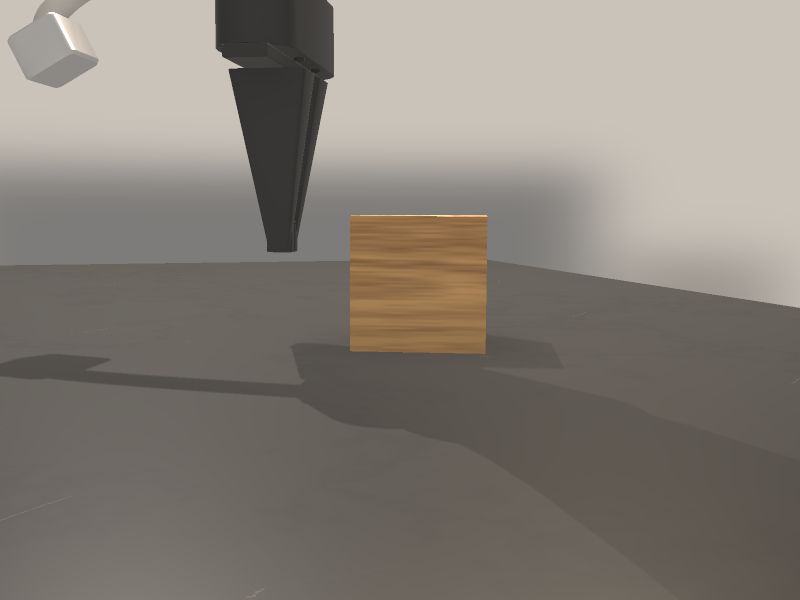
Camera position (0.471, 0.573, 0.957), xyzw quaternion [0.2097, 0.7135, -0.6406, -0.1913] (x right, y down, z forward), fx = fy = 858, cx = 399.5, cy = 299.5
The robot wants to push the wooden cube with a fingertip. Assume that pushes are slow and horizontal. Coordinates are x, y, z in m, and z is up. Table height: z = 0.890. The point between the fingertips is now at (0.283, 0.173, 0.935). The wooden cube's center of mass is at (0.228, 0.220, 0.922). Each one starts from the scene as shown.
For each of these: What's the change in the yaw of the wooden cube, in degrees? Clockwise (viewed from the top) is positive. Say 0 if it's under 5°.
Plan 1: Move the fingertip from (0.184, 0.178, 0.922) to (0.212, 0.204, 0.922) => 0
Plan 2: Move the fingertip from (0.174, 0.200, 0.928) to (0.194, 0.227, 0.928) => 26
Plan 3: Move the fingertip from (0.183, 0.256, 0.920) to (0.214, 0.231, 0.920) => 0
